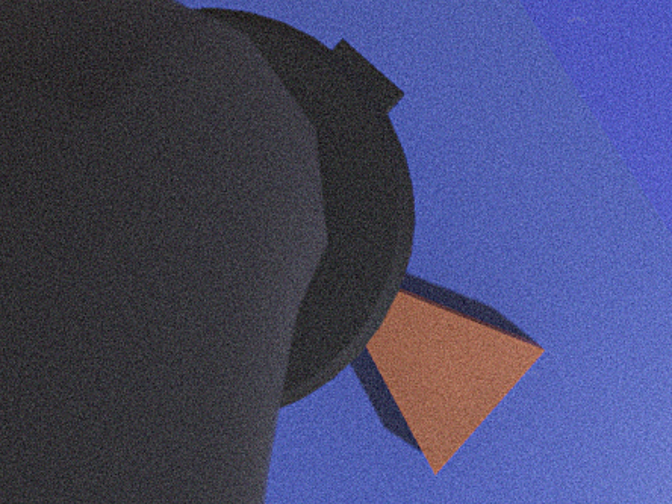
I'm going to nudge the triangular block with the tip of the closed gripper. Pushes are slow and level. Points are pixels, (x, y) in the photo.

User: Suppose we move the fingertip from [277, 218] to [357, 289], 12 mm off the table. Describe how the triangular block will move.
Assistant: It slides along with almost no turn.
